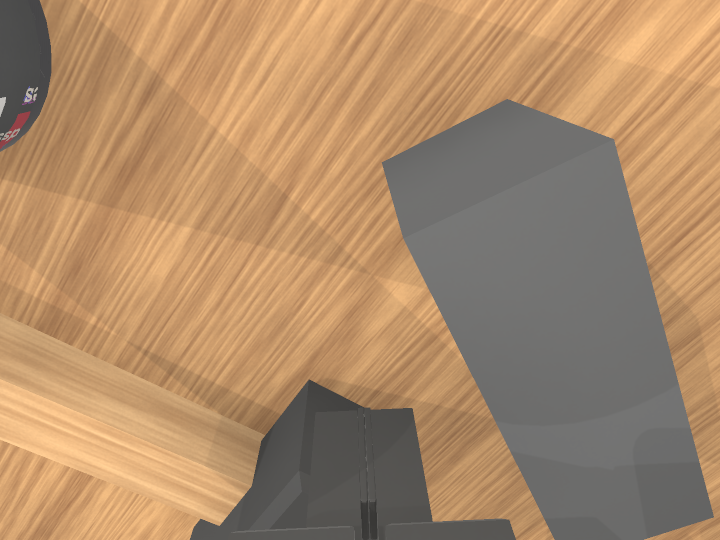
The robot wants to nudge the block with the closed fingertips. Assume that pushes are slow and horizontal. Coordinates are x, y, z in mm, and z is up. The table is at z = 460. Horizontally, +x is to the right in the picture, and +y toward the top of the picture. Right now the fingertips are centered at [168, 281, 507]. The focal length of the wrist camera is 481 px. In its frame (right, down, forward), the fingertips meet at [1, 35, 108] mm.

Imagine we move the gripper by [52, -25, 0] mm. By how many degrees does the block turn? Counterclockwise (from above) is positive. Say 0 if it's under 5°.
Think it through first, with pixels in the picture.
The push goes from [364, 425] to [570, 497].
In the picture, it goes mostly right.
The center of mass is at [536, 327]. Projected to the push's height, it's at [568, 376].
The push's line passes below the center of mass.
Pushing right, below the center of mass, turns it counterclockwise.
Answer: 17

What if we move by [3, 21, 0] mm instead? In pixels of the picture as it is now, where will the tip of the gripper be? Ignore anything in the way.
[379, 348]

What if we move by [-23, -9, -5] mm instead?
[270, 439]

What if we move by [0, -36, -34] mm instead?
[360, 435]
